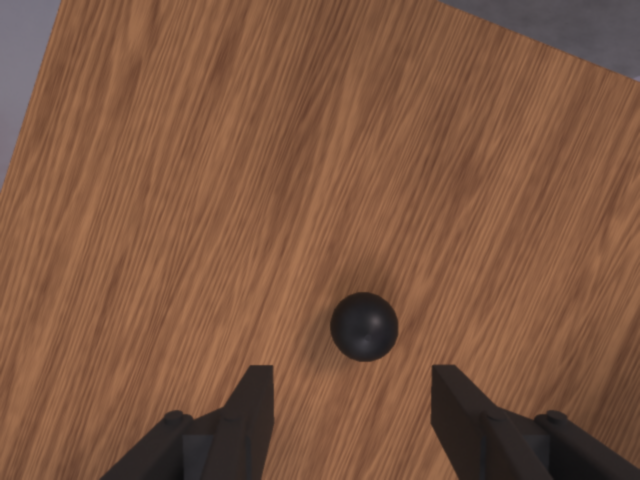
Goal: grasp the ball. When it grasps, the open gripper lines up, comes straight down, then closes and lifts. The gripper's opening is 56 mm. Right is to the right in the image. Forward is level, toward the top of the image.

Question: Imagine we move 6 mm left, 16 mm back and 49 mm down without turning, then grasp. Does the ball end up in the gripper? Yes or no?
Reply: No

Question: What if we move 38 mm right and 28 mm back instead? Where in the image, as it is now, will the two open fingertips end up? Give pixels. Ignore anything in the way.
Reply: [379, 469] and [534, 469]

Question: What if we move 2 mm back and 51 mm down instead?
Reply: [287, 348] and [401, 348]
